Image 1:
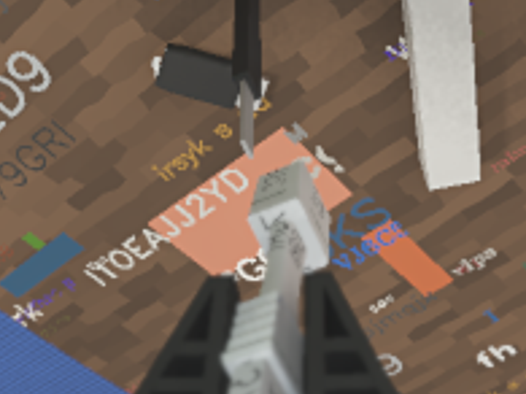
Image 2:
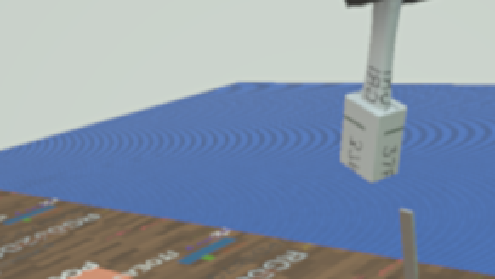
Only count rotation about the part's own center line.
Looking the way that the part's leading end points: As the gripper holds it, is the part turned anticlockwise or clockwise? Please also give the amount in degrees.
20 deg anticlockwise
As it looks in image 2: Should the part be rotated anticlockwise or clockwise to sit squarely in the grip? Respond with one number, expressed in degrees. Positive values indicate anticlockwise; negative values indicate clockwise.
-20
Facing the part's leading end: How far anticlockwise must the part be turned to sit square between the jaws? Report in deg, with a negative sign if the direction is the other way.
20
